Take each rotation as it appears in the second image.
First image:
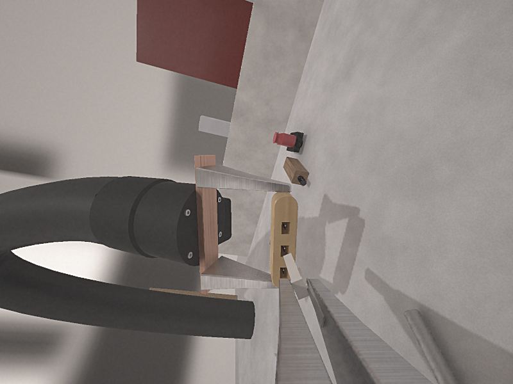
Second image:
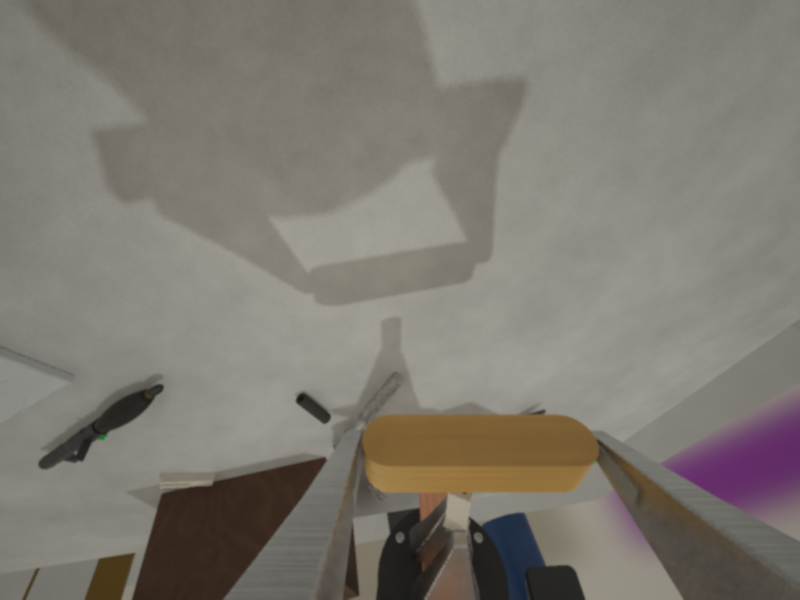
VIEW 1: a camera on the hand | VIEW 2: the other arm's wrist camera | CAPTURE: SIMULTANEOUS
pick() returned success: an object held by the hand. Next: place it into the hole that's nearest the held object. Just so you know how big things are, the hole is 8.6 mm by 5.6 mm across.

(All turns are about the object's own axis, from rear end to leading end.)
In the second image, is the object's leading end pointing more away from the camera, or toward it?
Toward
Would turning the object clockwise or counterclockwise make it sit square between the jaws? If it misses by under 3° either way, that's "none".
Counterclockwise
